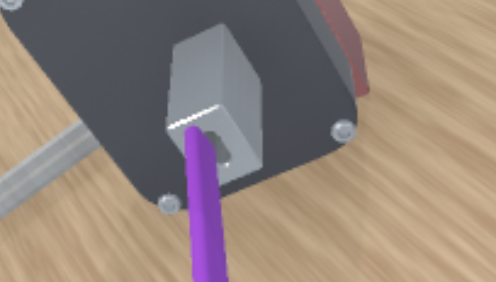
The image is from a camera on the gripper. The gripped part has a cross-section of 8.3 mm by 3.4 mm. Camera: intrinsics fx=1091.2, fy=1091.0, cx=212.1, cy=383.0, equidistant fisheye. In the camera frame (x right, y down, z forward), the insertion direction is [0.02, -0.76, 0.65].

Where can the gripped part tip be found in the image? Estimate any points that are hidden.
(199, 141)
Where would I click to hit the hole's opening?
(214, 149)
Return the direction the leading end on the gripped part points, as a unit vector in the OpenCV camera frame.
[-0.05, -0.70, 0.71]
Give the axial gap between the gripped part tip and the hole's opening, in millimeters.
3.2 mm
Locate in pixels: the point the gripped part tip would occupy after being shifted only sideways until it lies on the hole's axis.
(214, 158)
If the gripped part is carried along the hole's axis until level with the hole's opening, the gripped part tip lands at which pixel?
(200, 131)
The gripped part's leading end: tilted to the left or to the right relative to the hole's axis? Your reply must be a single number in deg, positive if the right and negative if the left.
-4
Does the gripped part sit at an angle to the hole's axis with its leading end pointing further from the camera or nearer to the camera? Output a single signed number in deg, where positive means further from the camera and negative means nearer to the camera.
4
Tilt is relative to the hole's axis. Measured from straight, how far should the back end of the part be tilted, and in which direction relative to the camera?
4°, away from the camera
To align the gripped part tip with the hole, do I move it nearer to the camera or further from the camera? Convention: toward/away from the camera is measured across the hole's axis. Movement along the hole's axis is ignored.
further
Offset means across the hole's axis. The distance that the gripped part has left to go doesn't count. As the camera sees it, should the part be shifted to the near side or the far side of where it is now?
the far side
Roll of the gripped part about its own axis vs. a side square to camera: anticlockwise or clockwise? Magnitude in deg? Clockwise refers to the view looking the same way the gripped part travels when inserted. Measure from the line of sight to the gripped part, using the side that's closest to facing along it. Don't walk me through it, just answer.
anticlockwise, 29°
